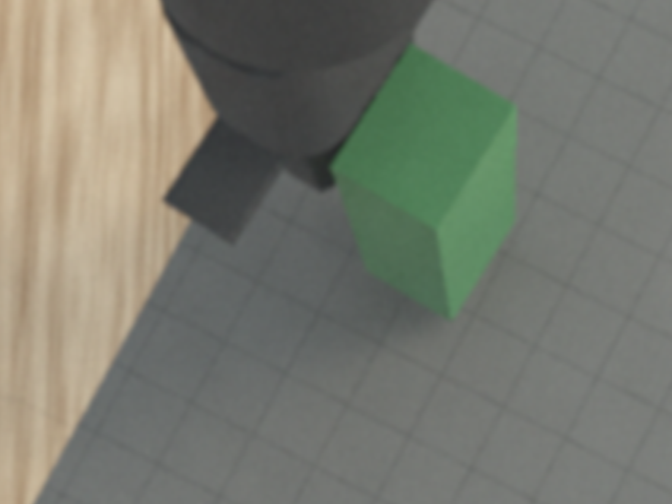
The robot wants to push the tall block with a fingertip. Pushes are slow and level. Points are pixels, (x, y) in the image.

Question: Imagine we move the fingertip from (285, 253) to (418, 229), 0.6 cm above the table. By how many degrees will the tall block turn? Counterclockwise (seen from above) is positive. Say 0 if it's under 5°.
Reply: 0
